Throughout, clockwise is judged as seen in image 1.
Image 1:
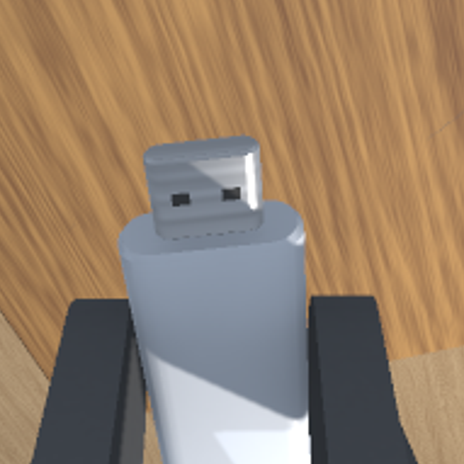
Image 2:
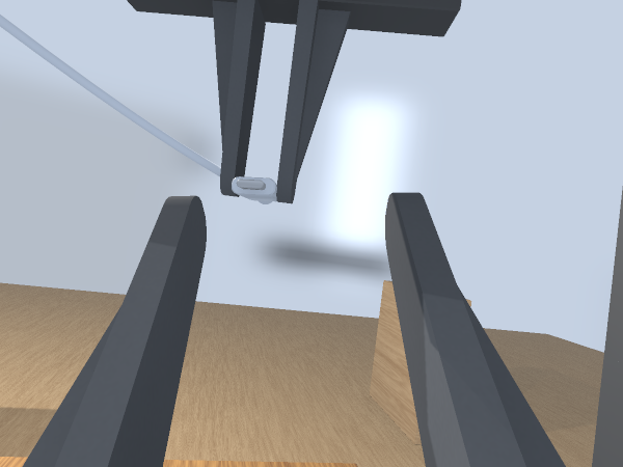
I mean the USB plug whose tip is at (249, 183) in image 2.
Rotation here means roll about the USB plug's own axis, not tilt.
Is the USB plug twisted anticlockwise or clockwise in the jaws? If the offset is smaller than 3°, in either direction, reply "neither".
anticlockwise
